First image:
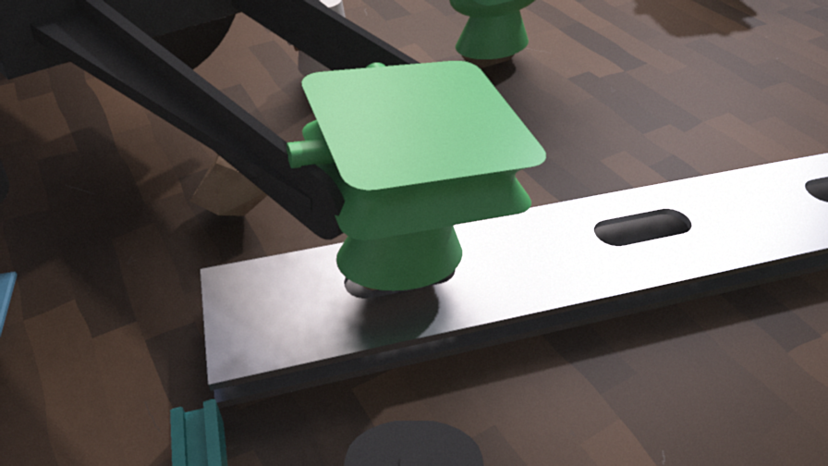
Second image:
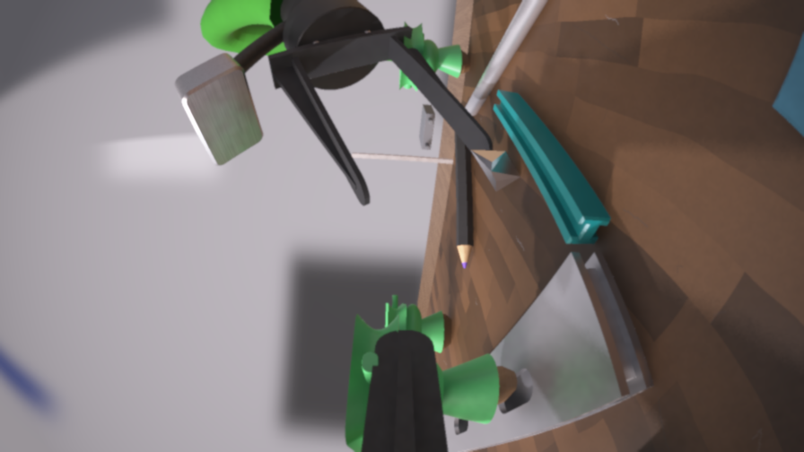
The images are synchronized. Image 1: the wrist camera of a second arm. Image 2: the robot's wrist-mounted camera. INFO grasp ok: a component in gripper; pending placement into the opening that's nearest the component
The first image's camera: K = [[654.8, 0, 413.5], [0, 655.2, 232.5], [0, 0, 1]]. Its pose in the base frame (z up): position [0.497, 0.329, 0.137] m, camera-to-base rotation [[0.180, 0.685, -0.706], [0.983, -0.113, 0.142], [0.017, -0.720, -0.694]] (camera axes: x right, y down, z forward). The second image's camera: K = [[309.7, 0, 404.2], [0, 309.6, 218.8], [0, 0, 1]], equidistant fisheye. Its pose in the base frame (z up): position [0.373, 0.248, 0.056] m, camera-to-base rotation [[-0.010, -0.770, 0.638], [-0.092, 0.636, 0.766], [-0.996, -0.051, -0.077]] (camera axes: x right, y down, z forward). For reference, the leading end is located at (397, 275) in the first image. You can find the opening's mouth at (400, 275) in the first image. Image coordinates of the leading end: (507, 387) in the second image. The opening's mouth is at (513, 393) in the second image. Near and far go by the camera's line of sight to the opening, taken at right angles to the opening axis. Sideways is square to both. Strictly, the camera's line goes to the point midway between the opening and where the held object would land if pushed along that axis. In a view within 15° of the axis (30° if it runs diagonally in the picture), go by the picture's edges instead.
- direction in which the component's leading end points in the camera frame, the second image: [1.00, 0.00, 0.00]

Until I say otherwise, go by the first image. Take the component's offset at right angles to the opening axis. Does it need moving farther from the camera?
Yes.

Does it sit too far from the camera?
No.
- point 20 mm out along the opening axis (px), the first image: (400, 218)
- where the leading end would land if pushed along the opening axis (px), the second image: (513, 386)
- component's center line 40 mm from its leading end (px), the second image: (385, 393)

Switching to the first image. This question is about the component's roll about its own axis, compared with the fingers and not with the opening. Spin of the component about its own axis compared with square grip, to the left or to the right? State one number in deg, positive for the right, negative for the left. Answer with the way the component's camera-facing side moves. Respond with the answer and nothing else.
-25.6
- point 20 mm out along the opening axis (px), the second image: (455, 398)

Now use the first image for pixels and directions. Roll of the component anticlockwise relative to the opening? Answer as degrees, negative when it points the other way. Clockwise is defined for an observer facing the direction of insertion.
4.1

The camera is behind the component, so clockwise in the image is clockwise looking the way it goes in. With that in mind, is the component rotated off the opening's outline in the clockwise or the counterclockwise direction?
It's rotated off in the counterclockwise direction.
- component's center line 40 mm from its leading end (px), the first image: (415, 149)
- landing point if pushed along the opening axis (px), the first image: (397, 281)
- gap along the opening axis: 2 mm
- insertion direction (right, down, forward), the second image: [1.00, 0.05, 0.08]

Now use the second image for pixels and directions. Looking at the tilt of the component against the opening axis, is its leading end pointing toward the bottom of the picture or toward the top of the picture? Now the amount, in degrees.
up, 0.1°

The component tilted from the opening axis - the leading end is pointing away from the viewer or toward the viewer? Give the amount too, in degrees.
toward, 5.3°

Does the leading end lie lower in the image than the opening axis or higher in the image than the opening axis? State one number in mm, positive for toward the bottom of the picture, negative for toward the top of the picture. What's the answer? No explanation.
-2

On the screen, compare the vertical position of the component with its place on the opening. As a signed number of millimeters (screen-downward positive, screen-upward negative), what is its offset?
-2 mm
